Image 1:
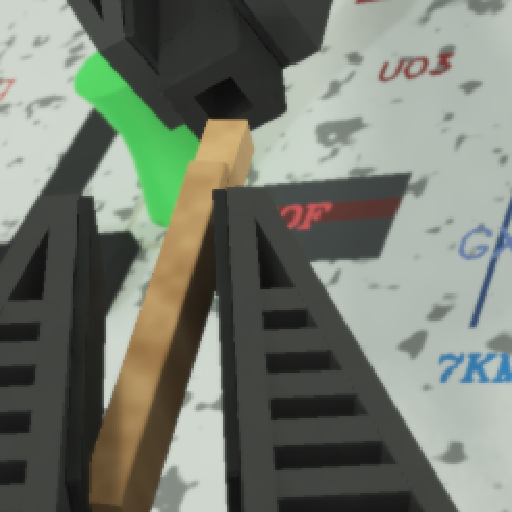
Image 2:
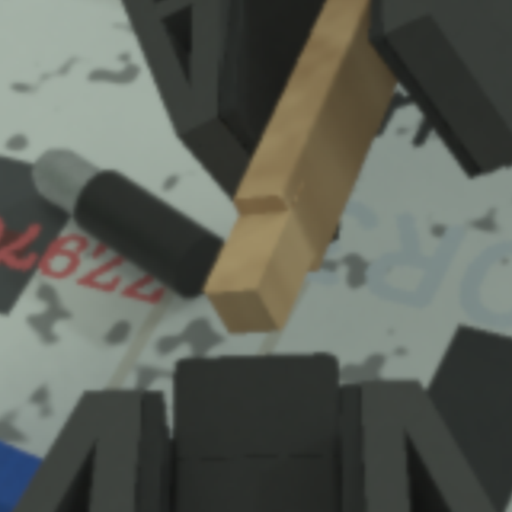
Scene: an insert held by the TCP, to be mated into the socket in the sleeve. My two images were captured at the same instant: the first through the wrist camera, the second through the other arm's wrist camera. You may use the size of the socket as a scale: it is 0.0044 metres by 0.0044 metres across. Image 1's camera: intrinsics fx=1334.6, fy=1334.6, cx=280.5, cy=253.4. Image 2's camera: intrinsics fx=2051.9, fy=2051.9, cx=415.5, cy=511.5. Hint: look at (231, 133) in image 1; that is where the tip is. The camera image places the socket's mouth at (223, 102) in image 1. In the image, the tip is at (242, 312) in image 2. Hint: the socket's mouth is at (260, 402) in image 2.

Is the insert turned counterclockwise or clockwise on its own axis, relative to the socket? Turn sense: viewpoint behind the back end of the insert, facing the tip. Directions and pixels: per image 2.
Clockwise

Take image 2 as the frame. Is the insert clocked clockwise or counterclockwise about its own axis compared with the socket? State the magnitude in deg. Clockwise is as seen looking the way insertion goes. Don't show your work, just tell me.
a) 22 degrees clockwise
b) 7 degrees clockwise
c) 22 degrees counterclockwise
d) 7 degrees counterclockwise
a

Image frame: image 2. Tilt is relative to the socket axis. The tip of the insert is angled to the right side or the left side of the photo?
It is angled to the left side.

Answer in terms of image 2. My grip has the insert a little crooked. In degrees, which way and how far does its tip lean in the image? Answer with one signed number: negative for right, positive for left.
18°

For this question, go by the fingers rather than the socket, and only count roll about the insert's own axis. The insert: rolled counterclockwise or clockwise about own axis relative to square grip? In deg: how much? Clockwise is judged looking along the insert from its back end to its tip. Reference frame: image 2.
Counterclockwise, 10 degrees

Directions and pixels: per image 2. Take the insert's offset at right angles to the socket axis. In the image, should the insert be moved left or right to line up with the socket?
Right

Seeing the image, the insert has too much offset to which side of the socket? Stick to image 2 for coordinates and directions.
The left

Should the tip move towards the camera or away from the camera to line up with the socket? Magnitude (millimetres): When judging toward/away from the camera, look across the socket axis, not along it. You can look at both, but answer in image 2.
Away, 0.6 mm

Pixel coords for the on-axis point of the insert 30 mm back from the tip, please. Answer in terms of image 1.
(148, 399)

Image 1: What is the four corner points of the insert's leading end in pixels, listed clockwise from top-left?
(208, 118), (247, 119), (255, 148), (216, 146)

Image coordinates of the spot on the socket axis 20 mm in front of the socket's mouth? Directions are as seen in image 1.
(231, 234)

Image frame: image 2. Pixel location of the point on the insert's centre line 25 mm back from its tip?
(358, 52)

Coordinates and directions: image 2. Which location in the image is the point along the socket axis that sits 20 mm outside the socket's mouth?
(259, 166)

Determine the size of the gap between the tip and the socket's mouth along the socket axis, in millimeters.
6.7 mm

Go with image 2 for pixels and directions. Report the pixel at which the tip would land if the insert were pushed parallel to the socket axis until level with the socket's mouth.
(242, 396)

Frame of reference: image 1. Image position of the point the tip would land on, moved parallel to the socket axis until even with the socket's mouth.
(229, 92)
